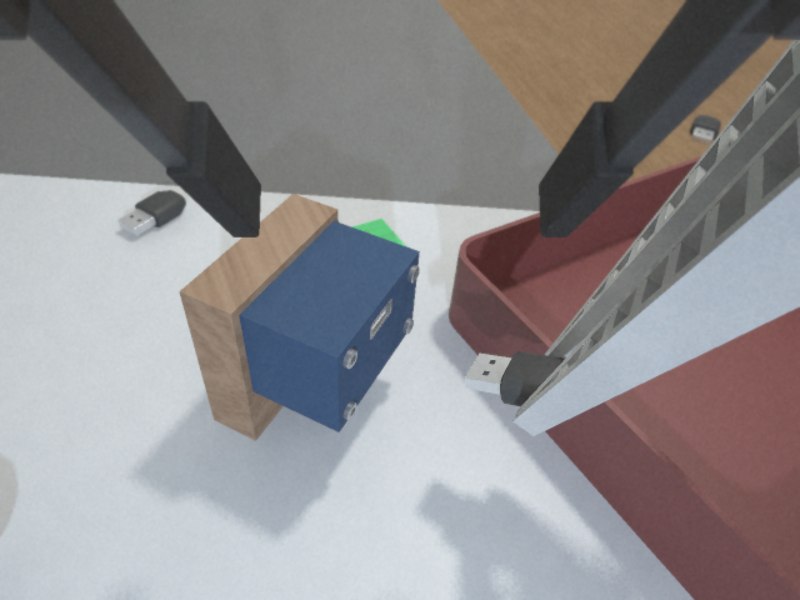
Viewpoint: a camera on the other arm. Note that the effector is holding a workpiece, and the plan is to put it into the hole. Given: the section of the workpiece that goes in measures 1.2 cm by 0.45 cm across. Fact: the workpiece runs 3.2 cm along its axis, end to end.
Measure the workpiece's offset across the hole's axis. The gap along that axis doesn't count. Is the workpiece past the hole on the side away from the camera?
Yes

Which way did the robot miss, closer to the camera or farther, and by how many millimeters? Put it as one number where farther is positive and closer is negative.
+5.9 mm

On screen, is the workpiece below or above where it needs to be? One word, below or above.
below

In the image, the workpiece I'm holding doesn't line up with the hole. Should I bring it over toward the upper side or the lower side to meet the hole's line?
upper

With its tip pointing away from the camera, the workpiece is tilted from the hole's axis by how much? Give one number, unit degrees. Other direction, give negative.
15

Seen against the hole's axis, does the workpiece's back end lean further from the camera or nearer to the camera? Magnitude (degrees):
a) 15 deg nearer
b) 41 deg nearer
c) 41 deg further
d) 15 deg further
a

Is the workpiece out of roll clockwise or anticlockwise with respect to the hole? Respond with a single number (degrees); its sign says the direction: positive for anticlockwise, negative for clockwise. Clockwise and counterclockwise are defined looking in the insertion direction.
-3

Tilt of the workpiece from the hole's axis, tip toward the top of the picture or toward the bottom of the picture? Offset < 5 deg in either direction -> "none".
down

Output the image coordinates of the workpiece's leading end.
(472, 370)

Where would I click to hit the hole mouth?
(381, 318)

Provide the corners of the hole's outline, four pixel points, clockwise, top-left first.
(390, 301), (389, 312), (371, 336), (372, 326)

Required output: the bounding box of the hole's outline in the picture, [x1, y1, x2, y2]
[371, 301, 390, 336]

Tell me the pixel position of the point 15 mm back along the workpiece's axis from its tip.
(519, 378)

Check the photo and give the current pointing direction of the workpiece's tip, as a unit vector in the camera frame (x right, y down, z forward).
[-0.86, -0.10, 0.51]

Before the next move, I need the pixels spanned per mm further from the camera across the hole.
1.0

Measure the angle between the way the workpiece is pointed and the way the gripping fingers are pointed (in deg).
52

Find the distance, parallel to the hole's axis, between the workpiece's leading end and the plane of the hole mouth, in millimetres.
31.7 mm

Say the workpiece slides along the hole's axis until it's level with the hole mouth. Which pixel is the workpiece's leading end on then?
(381, 332)
